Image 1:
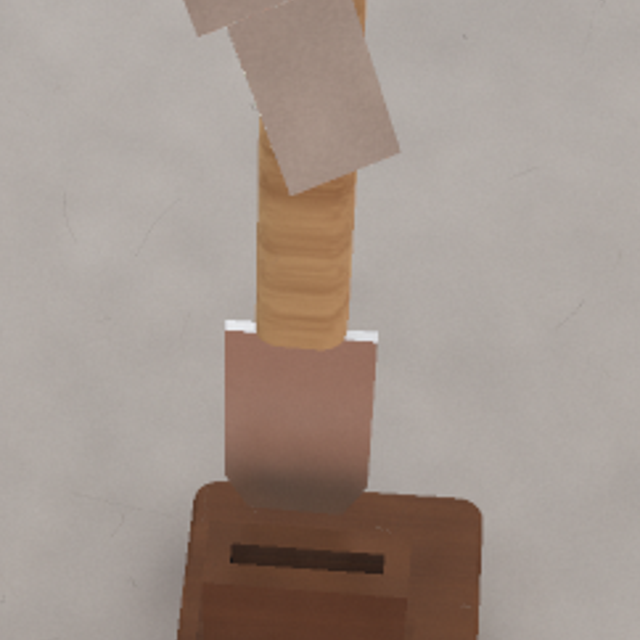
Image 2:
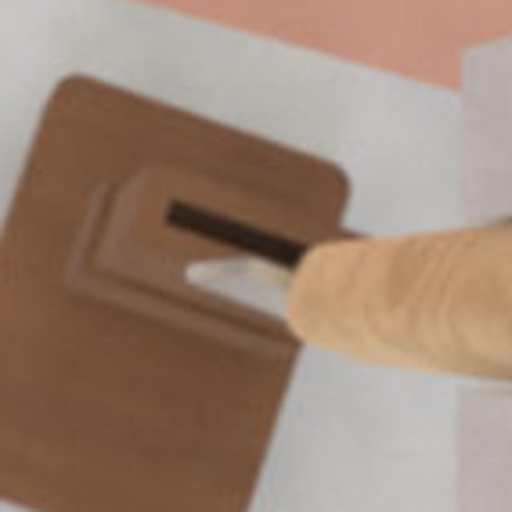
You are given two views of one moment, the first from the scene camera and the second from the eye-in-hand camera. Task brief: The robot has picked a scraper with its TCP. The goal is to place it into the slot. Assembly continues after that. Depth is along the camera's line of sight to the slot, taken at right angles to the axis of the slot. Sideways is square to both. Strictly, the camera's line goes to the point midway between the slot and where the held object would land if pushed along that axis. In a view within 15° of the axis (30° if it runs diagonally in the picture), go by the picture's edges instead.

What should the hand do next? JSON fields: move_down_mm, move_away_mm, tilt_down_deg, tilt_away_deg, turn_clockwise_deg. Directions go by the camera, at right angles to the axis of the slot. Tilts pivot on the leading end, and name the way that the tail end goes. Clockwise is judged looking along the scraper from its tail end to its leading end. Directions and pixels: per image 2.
{"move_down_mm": -8.3, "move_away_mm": 4.0, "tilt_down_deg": -5, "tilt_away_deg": 4, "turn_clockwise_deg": -1}
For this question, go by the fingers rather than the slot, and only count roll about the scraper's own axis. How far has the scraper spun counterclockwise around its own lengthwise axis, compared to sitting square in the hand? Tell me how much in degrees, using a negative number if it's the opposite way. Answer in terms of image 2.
-20.3
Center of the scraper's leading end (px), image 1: (295, 508)
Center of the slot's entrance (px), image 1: (307, 558)
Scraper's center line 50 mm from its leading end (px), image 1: (303, 293)
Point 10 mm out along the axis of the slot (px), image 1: (308, 525)
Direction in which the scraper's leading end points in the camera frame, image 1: [0.01, 0.63, 0.78]
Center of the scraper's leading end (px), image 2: (254, 302)
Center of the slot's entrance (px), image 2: (251, 240)
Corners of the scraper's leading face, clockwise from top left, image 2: (203, 279), (308, 319), (305, 326), (200, 286)
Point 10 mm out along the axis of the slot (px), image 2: (272, 229)
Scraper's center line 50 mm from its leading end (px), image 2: (369, 304)
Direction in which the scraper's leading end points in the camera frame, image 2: [0.01, -0.01, 1.00]
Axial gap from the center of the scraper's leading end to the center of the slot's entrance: 1.8 mm
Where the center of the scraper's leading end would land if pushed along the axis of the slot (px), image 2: (250, 304)
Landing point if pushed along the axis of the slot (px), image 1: (295, 514)
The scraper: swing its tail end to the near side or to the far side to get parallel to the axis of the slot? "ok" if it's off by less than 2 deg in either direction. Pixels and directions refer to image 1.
Near side
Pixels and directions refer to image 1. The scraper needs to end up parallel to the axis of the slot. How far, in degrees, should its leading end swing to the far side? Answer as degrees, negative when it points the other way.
6.2
